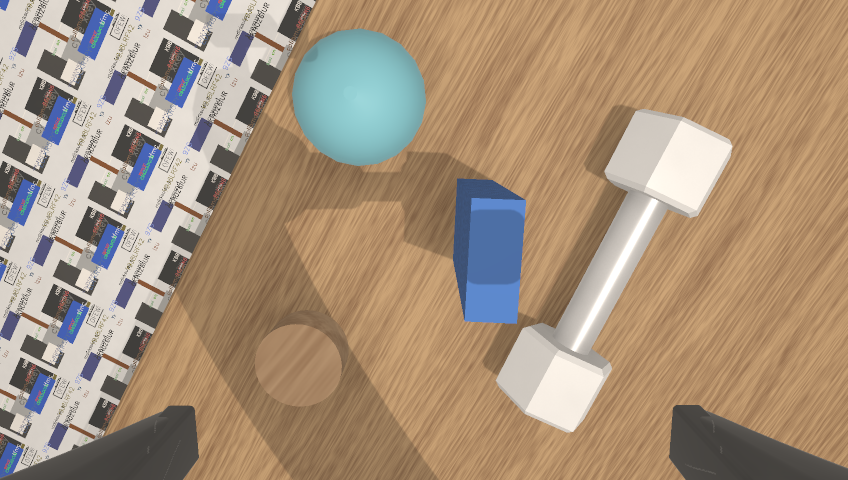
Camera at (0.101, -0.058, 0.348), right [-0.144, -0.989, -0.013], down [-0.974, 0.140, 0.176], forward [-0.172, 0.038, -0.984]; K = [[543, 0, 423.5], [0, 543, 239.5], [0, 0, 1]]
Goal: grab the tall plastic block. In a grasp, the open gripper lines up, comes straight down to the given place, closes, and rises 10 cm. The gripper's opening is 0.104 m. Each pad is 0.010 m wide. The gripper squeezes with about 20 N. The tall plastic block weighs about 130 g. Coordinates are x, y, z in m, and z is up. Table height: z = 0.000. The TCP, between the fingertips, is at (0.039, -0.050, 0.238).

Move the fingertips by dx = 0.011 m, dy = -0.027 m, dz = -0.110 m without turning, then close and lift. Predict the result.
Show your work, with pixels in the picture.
Open fingertips: (367, 261) and (619, 260)
Their height above the table: 0.128 m
Way in: clear.
Between the pads: nothing. They close 0.003 m short of it.
Answer: The fingers miss it, and close on air.
